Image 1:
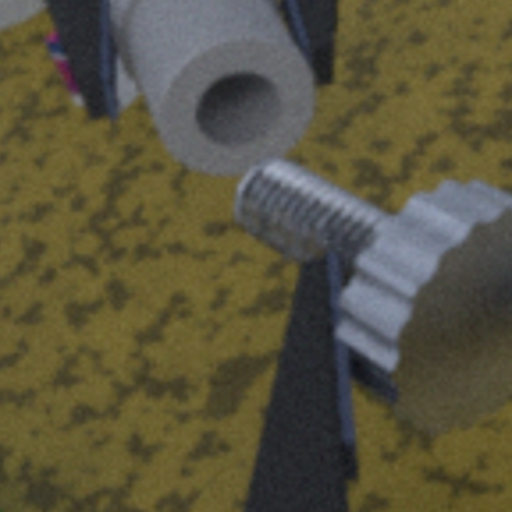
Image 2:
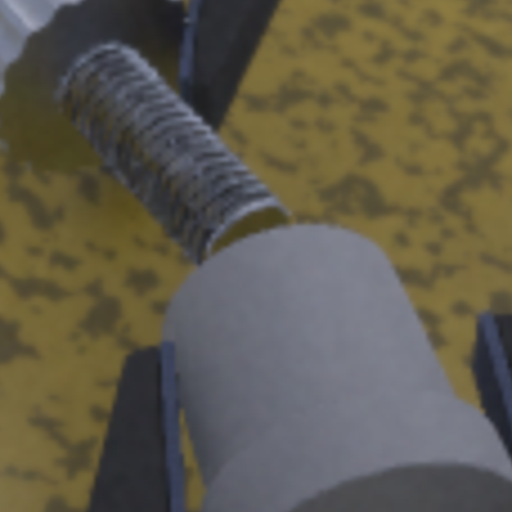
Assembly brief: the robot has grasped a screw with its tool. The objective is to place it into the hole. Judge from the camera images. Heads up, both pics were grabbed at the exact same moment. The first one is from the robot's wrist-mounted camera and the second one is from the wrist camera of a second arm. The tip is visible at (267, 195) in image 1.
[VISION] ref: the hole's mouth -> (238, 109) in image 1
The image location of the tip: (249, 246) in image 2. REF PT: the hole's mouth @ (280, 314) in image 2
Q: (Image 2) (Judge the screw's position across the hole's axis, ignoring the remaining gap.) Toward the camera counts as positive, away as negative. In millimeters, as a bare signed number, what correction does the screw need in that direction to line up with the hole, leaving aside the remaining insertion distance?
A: 3.8

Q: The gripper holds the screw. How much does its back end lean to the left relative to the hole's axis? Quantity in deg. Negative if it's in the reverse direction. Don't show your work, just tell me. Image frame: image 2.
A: 18

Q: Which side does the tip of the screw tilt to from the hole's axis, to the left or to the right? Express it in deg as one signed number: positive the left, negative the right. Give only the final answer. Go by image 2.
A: -18

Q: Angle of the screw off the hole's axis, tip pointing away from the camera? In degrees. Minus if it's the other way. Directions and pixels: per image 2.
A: 11

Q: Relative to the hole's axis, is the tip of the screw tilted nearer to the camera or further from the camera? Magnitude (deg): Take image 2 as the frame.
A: further, 11°
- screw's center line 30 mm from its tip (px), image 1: (453, 304)
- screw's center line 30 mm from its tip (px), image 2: (83, 64)
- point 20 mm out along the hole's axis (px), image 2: (224, 167)
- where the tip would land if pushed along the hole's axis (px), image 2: (286, 344)
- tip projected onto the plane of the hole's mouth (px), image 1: (238, 136)
